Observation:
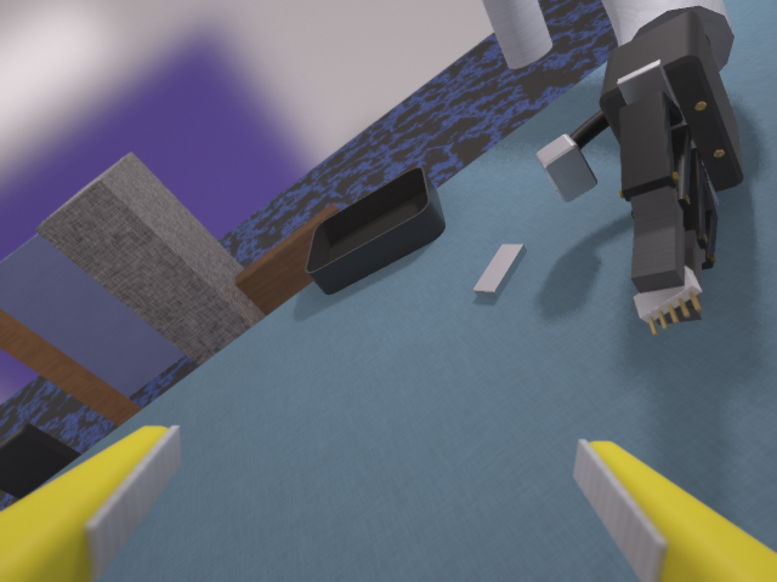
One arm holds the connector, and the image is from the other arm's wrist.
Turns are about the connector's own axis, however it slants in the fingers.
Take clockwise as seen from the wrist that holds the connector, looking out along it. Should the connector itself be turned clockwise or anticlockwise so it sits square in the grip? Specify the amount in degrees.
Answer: 20° anticlockwise

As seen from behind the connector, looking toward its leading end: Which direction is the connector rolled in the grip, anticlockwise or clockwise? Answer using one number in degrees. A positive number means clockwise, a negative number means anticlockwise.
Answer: 20

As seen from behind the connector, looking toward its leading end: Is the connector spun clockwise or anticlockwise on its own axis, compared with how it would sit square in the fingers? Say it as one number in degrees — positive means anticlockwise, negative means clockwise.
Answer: -20

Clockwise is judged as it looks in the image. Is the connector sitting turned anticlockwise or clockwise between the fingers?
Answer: anticlockwise
